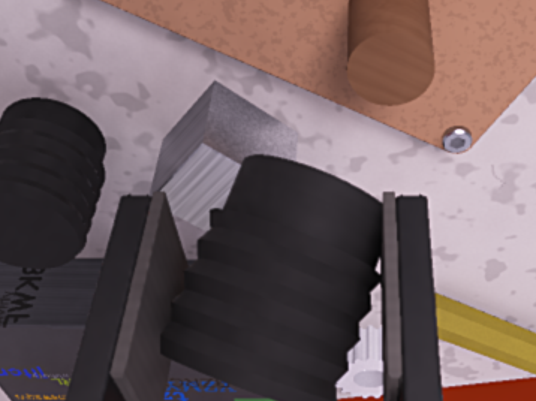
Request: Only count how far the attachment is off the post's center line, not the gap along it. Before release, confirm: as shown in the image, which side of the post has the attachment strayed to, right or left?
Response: Left

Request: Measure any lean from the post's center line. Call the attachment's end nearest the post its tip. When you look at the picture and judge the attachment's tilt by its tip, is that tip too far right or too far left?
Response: The tip is too far right.

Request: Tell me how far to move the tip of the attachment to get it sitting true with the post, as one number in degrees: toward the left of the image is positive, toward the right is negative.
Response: 21°

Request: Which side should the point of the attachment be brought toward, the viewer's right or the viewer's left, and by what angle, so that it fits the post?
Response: The viewer's left, 21°

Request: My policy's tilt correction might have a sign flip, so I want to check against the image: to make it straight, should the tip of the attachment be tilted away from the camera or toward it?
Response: The tip should be tilted away from the camera.

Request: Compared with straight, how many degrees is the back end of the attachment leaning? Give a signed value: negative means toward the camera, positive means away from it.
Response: +29°

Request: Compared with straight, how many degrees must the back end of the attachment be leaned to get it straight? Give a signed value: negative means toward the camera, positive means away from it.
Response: -29°
